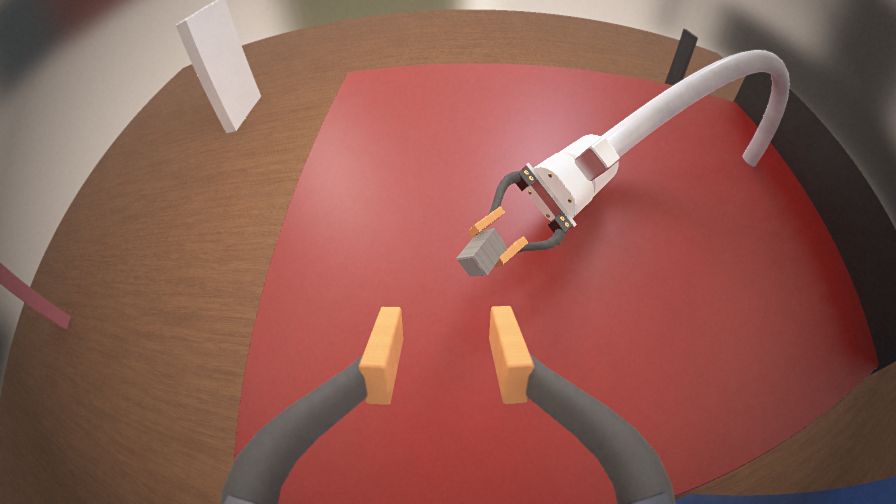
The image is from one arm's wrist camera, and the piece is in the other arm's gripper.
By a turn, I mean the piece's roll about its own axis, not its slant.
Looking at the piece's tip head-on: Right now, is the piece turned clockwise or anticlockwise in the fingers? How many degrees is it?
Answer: clockwise, 19 deg
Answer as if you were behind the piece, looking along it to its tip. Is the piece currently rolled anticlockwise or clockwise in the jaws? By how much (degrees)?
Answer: anticlockwise, 19 deg
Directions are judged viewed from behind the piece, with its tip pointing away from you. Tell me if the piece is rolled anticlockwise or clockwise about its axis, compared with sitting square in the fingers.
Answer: anticlockwise
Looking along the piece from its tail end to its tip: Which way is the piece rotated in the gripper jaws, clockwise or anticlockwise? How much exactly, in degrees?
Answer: anticlockwise, 19 deg
